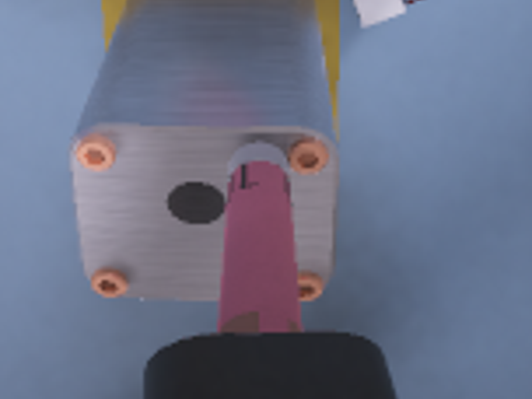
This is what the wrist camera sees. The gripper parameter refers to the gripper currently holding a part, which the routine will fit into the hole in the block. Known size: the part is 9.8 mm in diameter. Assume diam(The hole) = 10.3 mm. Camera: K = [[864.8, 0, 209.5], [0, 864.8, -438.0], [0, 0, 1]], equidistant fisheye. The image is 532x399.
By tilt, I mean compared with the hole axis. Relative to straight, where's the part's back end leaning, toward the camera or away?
It's leaning toward the camera.
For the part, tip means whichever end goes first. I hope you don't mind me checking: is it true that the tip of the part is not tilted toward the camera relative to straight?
Yes
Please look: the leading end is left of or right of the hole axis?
right
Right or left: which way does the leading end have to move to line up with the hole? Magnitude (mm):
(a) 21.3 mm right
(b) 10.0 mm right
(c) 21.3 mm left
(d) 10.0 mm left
d
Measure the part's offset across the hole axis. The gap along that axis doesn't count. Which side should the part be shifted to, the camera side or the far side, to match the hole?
The far side, 10.4 mm.
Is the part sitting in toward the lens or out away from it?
in
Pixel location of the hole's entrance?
(196, 203)
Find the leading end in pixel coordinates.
(258, 164)
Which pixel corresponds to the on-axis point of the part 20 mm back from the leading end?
(259, 218)
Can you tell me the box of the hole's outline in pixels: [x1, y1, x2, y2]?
[167, 182, 226, 224]
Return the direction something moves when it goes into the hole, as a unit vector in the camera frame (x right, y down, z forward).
[0.06, 0.08, 0.99]
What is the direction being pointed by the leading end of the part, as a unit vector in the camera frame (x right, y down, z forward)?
[0.05, 0.25, 0.97]
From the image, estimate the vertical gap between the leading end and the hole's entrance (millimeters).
0.8
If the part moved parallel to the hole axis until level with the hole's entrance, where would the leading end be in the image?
(258, 162)
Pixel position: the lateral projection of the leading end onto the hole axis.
(196, 206)
